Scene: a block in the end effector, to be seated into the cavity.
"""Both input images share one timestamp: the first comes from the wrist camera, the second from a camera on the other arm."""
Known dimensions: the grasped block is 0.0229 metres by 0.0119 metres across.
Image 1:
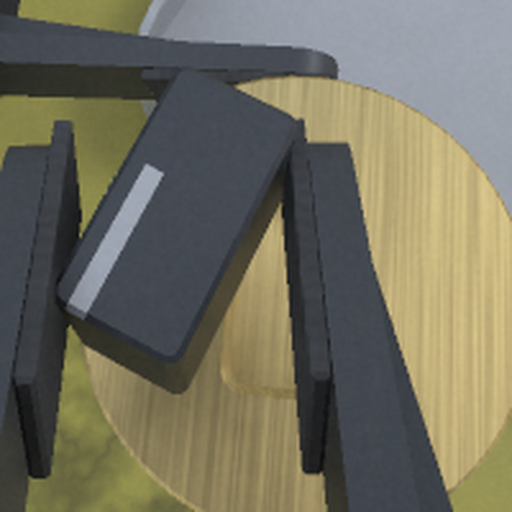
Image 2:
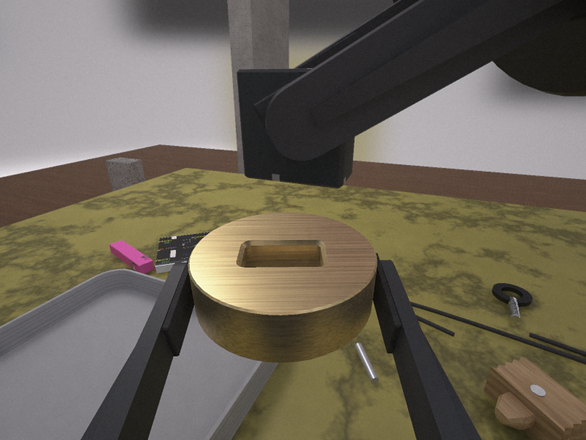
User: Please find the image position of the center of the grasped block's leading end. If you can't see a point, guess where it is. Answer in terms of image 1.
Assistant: (184, 263)
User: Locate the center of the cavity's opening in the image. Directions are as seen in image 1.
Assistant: (290, 284)
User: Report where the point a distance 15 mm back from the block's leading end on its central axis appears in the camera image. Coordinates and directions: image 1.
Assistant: (180, 226)
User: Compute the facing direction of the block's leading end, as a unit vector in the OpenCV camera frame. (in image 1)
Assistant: [-0.01, 0.45, 0.89]
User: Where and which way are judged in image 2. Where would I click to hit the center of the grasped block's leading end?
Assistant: (298, 175)
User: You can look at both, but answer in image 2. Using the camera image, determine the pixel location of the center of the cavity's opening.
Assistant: (282, 252)
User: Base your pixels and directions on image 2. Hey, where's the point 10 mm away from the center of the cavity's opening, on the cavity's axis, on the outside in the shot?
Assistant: (281, 223)
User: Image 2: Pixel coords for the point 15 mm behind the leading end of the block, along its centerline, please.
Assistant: (298, 107)
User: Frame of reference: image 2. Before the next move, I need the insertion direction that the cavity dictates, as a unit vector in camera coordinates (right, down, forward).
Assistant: [0.01, 0.90, 0.43]
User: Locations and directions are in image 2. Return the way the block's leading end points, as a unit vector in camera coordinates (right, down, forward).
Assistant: [0.01, 0.90, 0.43]
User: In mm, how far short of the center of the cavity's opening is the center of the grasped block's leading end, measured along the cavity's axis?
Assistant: 28 mm
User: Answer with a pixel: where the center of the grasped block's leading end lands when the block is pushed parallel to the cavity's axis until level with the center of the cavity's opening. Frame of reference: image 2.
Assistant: (298, 275)
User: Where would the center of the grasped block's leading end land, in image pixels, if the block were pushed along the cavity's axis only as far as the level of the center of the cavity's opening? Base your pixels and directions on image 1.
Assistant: (189, 313)
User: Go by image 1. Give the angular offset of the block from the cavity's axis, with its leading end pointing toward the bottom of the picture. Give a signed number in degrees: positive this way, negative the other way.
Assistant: 0
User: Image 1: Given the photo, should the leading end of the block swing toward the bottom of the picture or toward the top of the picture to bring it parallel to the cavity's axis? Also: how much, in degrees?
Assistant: 0°
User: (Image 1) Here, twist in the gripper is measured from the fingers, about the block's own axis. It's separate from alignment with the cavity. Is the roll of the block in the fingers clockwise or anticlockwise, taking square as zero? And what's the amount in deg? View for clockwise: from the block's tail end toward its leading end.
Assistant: Clockwise, 28°
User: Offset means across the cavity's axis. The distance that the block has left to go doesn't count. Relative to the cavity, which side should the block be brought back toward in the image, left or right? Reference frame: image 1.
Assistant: Right
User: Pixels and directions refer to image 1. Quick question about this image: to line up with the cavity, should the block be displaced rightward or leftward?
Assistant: It should be displaced rightward.
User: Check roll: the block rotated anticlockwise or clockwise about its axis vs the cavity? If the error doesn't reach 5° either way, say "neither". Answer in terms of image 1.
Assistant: Clockwise
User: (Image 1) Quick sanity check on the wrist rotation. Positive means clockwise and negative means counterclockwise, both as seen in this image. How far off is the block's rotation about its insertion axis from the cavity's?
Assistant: 21°
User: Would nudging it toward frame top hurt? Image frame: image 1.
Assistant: No
